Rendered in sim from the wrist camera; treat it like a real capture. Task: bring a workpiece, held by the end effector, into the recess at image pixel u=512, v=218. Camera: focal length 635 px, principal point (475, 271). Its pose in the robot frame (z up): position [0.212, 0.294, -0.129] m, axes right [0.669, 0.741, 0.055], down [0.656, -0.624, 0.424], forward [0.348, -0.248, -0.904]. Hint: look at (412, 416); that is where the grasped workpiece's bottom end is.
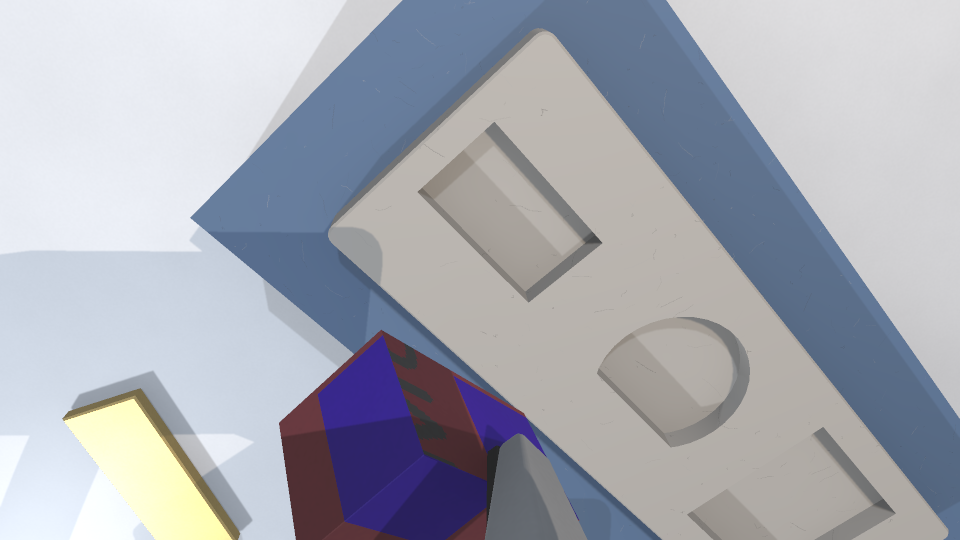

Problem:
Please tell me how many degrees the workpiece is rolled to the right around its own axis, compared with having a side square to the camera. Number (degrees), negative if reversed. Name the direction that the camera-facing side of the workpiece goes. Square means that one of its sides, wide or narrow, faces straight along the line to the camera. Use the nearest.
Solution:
-31

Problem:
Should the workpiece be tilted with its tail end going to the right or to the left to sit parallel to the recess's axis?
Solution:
left

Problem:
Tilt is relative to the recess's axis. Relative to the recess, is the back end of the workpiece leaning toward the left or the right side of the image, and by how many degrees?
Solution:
Toward the right side, 15 degrees

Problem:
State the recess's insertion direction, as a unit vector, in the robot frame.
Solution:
[0.00, 0.00, -1.00]

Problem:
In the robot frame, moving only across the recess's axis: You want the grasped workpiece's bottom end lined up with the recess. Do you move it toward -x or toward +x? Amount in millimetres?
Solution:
+x, 1.9 mm

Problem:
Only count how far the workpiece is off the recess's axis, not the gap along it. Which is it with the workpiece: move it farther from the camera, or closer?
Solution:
Move it closer to the camera, 13.2 mm.

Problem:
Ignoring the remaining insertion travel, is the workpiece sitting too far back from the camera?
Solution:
Yes.

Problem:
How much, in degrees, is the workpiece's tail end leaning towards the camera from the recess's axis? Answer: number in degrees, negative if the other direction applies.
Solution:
-15

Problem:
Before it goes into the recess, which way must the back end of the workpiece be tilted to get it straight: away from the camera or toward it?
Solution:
The back end must be tilted 15° toward the camera.

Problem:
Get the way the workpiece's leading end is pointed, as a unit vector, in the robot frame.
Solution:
[-0.36, -0.06, -0.93]
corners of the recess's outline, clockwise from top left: (417, 191), (494, 121), (602, 243), (528, 302)
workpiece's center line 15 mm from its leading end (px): (442, 503)
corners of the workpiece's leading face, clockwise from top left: (278, 422), (380, 329), (523, 412), (437, 483)
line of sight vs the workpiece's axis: 53°
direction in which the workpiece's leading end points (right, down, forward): [-0.34, -0.60, 0.73]
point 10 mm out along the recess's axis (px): (518, 236)
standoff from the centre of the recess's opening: 44.0 mm
